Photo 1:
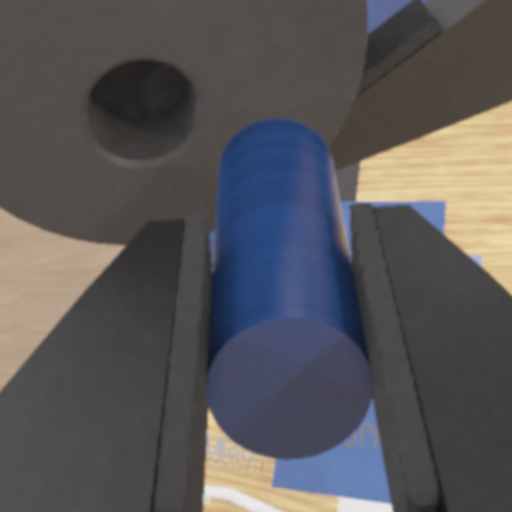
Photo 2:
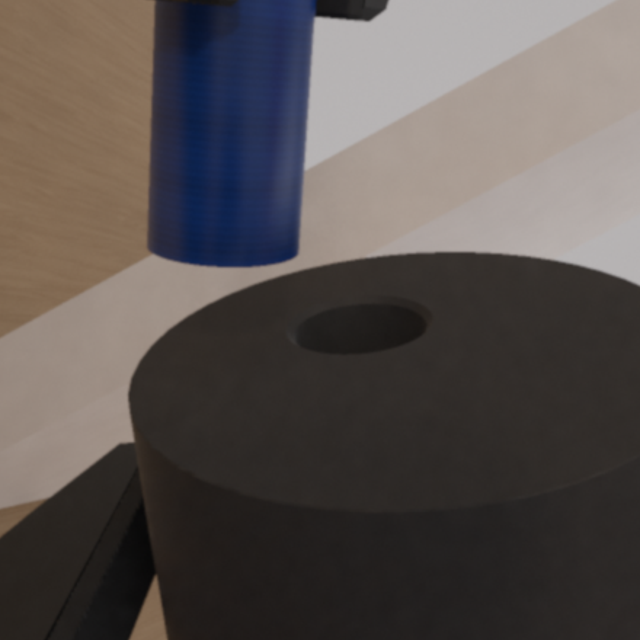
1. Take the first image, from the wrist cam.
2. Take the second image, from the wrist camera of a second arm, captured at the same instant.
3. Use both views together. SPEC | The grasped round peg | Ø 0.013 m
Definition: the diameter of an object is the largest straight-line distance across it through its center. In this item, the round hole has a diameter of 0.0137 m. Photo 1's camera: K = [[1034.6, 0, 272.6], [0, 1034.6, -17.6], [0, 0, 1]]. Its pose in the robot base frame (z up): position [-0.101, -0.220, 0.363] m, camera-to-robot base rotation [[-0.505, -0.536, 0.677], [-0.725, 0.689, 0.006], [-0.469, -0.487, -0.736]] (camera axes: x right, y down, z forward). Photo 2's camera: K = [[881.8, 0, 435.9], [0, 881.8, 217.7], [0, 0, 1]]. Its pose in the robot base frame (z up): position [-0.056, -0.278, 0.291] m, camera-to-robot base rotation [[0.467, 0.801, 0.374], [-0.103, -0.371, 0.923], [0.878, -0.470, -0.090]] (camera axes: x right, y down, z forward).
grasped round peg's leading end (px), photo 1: (276, 171)
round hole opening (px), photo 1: (142, 113)
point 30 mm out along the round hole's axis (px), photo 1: (163, 258)
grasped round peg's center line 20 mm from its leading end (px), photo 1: (282, 267)
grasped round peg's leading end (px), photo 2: (224, 247)
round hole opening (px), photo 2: (360, 322)
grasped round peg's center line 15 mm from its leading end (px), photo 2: (233, 75)
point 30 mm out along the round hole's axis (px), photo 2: (336, 24)
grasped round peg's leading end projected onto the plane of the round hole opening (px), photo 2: (239, 371)
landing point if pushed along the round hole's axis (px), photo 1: (258, 122)
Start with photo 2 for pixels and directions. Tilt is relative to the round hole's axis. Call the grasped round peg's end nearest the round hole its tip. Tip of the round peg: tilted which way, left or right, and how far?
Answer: 9° to the left
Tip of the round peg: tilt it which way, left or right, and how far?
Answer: 9° to the right
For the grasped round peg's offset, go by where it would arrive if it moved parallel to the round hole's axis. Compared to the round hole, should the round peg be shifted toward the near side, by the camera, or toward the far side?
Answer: Toward the far side, 8.1 mm.
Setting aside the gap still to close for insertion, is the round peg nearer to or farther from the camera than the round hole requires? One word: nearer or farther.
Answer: nearer
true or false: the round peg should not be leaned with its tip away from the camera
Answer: false
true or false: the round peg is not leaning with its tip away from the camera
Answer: true
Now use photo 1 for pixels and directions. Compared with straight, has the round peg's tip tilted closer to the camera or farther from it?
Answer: Farther from the camera.
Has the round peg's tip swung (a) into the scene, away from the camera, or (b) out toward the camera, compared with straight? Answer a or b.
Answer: a
